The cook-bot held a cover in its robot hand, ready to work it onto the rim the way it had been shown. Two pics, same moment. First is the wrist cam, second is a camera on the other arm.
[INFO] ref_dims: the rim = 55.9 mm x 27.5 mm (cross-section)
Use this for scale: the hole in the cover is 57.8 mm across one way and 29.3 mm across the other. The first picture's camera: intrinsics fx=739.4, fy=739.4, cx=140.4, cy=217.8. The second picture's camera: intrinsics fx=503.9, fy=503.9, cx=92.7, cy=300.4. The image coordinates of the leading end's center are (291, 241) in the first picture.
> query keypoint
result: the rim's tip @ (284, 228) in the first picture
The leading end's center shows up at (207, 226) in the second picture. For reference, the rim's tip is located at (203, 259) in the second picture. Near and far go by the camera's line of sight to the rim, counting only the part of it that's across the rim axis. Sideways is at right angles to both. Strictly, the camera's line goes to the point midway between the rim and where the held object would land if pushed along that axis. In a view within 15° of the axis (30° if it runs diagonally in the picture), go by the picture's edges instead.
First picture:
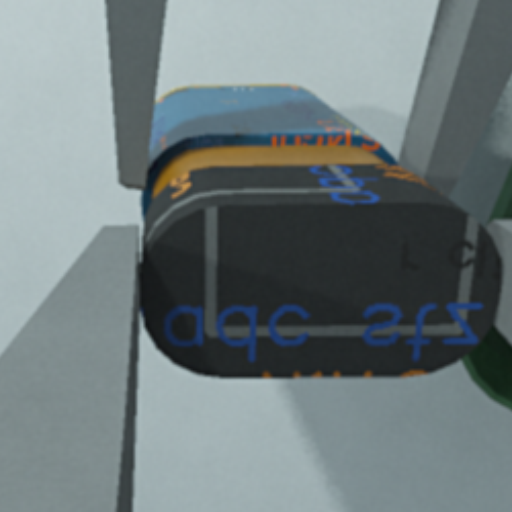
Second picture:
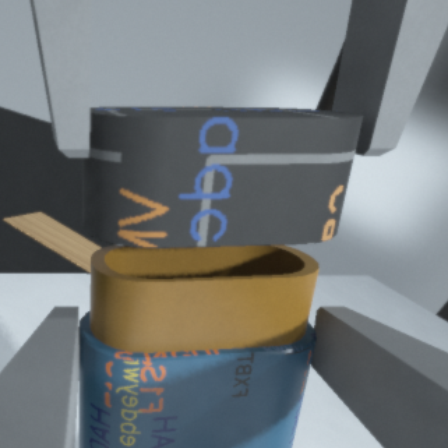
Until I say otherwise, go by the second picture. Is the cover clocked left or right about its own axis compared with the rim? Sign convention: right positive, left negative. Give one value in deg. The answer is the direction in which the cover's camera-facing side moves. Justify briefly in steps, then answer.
Across its leading end, its midline runs from (83, 228) to (324, 223)
Matched to the rim, that would run from (83, 228) to (324, 223)
So it's rolled about 0°
Answer: 0
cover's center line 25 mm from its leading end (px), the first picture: (318, 292)
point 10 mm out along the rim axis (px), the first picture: (293, 244)
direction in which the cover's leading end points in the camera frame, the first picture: [0.02, -0.31, 0.95]
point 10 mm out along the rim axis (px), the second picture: (208, 219)
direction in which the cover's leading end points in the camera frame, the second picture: [-0.01, 0.91, 0.41]
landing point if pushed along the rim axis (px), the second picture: (203, 259)
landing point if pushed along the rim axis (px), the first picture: (284, 228)
